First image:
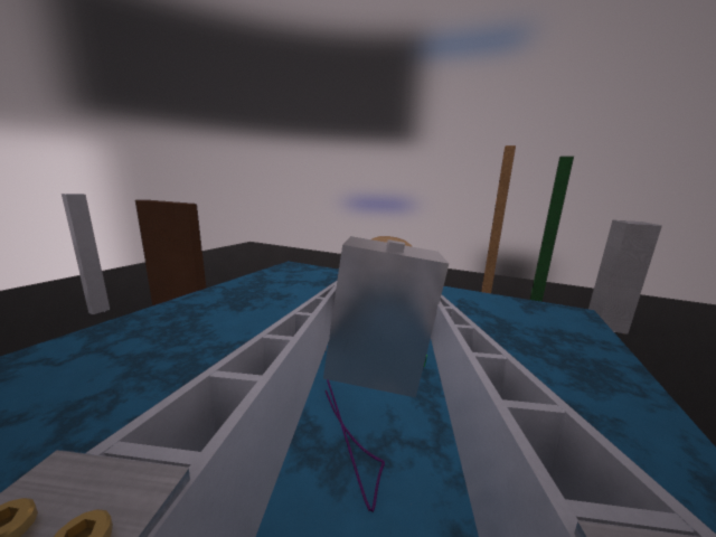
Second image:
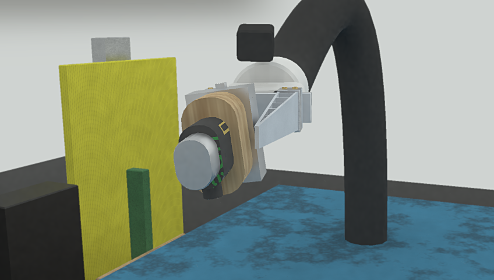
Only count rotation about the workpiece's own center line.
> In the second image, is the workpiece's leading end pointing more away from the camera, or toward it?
Toward
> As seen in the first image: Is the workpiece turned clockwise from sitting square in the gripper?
Yes
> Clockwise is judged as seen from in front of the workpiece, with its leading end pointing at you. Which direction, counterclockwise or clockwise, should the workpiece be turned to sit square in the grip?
Clockwise
